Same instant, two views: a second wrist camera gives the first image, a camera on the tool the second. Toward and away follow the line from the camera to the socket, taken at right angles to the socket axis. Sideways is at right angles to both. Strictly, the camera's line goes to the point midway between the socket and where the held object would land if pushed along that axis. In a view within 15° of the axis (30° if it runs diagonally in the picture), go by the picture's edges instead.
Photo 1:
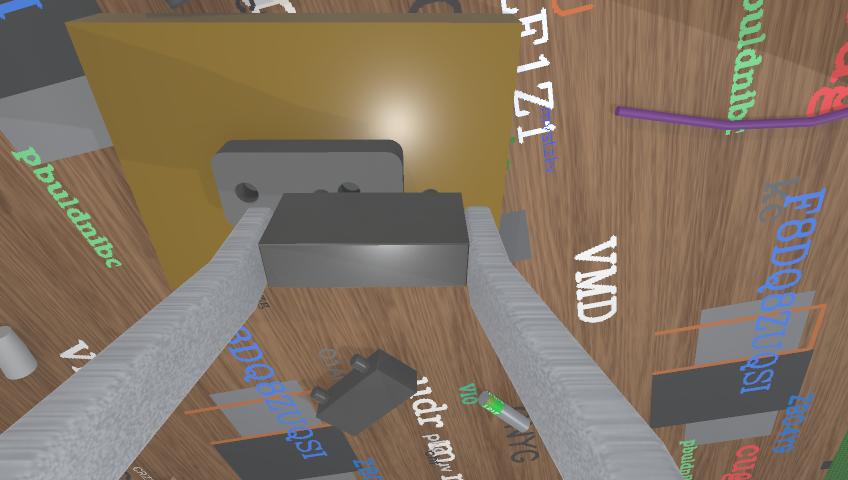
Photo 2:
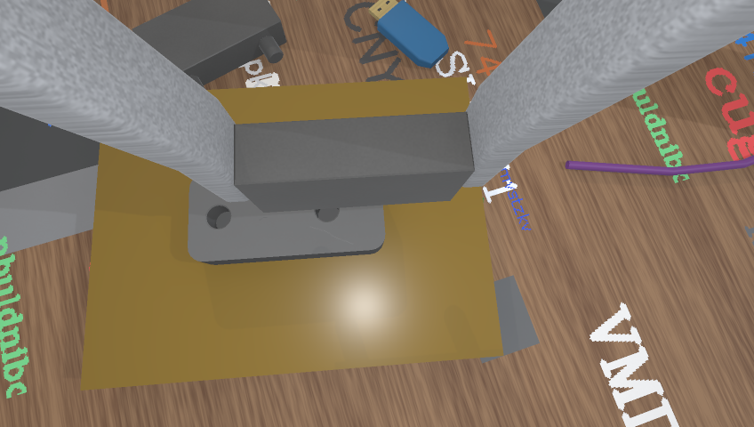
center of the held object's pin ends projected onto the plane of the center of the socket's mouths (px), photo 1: [378, 185]
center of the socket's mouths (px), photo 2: [272, 213]
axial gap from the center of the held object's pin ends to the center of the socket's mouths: 11 mm
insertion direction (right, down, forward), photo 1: [-0.01, -0.56, 0.83]
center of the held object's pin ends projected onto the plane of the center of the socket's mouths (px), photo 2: [357, 199]
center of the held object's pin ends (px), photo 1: [376, 198]
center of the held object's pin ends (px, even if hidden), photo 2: [356, 191]
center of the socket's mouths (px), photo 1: [297, 193]
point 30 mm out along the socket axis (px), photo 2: [252, 192]

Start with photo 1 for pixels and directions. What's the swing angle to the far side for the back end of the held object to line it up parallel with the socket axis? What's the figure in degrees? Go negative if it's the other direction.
0

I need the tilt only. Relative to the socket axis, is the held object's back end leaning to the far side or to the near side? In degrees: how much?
0 deg
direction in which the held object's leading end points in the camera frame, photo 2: [-0.03, 0.22, 0.97]
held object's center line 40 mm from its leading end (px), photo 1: [366, 260]

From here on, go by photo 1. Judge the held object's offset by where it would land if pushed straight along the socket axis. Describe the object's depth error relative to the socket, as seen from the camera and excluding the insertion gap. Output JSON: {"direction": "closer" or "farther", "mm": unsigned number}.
{"direction": "closer", "mm": 15}

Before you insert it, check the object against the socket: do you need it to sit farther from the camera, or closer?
Farther
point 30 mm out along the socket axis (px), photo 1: [279, 233]

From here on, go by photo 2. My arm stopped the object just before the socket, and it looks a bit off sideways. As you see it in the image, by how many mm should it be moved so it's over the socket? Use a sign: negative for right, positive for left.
+32 mm

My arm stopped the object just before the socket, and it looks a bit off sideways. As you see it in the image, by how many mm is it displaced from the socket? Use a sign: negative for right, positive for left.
-32 mm
